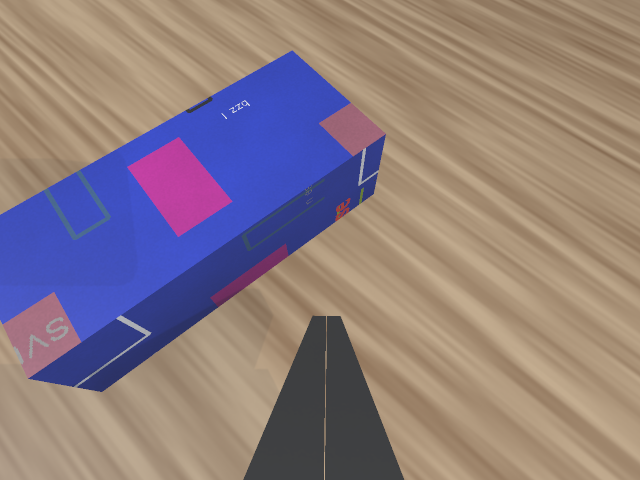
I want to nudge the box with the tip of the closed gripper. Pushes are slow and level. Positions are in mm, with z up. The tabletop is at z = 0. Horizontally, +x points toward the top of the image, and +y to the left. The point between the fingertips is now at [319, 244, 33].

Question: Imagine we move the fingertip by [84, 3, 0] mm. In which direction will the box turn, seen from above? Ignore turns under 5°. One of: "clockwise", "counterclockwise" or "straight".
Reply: counterclockwise

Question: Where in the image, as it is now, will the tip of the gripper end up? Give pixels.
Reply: [317, 95]

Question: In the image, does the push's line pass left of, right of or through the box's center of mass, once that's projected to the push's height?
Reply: Right of it

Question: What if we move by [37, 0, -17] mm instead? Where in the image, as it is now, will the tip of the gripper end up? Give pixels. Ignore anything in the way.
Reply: [325, 234]

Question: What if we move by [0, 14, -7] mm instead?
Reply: [277, 334]
